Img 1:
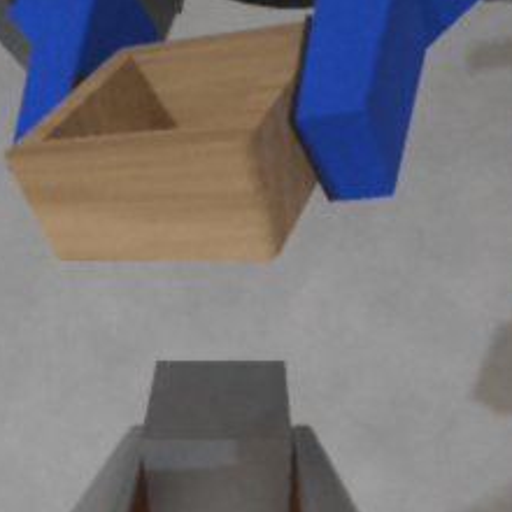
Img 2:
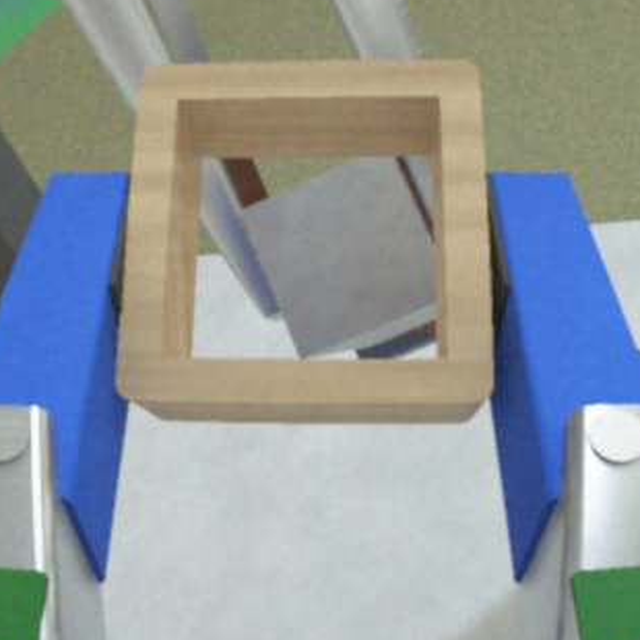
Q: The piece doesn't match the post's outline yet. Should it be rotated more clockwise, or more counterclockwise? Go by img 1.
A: It should be rotated more counterclockwise.

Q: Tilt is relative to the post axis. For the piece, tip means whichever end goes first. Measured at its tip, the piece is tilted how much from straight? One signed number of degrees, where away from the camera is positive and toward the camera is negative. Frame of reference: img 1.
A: +9°

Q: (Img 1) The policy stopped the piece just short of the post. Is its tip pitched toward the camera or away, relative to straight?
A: Its tip is pitched away from the camera.

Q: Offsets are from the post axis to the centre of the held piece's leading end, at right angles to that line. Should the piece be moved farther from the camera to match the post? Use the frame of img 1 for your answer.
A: No

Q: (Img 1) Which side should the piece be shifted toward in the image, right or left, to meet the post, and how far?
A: Right, 1.2 mm

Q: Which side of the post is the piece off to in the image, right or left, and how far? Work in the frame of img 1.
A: Left, 1.2 mm

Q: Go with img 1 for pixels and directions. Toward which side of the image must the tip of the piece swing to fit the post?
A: Left
